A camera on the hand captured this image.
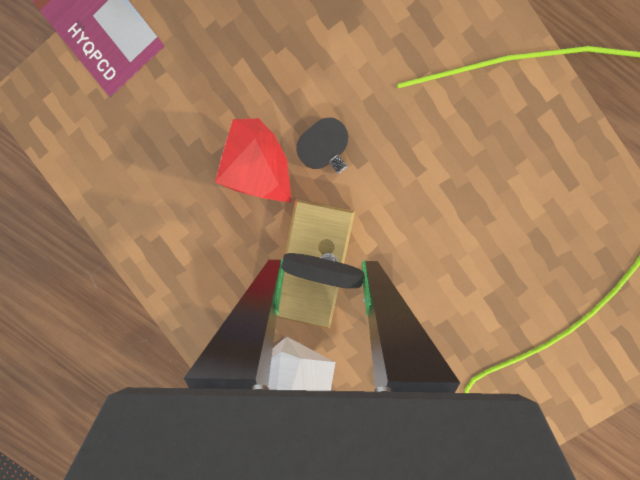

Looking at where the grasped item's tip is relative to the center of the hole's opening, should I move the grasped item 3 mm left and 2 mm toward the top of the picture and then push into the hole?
No. Swing the grasped item's tail end 5 degrees right, pivoting on its tip. Then make that move, and guide it straight in.
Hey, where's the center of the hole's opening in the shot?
(326, 247)
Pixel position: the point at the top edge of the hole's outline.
(326, 239)
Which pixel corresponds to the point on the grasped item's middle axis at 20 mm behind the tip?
(323, 268)
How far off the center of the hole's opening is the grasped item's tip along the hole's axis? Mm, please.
Hard to tell when looking along the axis: probably 40 to 62 mm. A look from the side would help.
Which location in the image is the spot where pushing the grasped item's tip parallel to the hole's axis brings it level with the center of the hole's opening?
(331, 250)
